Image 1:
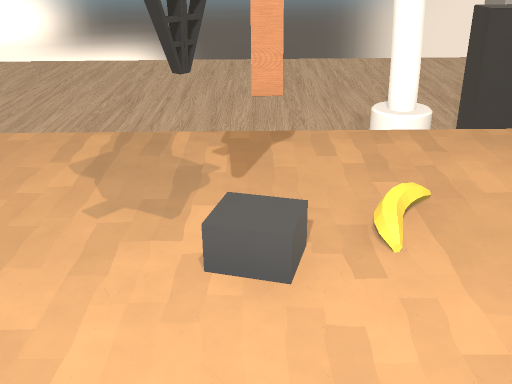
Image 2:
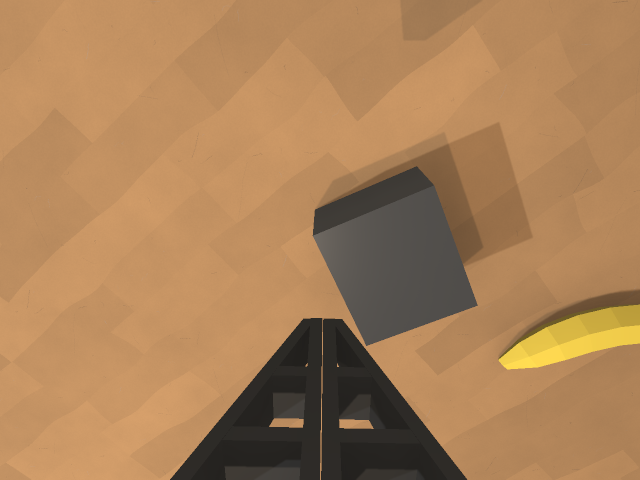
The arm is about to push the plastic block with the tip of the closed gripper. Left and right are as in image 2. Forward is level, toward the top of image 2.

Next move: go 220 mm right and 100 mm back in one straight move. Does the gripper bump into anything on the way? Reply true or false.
false
